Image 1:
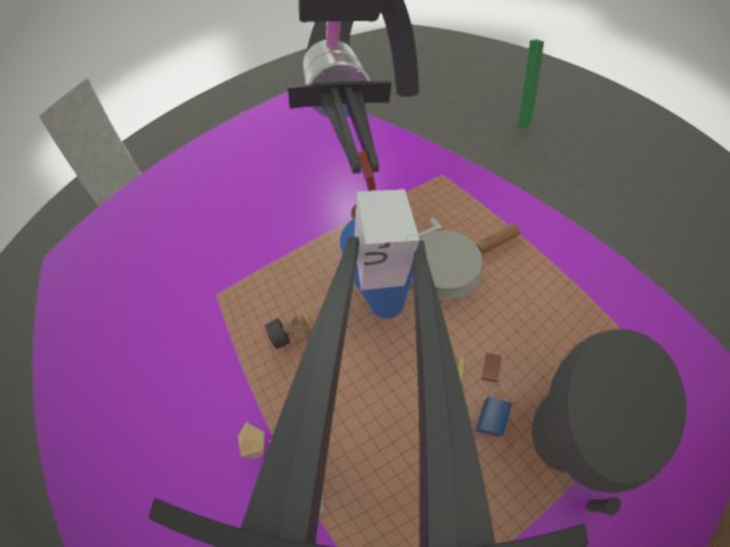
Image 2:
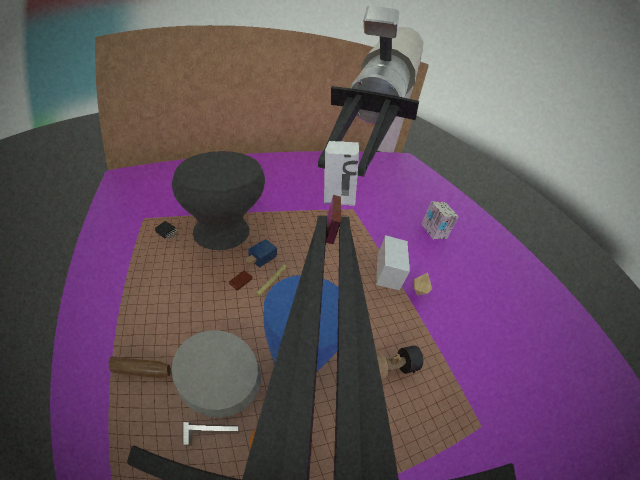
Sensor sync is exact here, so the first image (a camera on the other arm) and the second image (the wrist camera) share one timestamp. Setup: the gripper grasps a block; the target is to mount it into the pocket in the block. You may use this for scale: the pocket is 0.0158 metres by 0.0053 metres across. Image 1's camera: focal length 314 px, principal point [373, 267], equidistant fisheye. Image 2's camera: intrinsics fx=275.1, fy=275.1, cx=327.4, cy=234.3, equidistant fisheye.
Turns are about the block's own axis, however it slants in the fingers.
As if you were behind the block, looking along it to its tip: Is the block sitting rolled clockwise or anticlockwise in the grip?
clockwise
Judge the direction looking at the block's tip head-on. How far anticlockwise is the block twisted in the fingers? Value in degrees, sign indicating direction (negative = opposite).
12
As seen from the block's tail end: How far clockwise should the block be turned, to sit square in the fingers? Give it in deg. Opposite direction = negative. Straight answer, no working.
-12
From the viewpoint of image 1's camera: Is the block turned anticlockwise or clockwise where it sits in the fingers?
anticlockwise
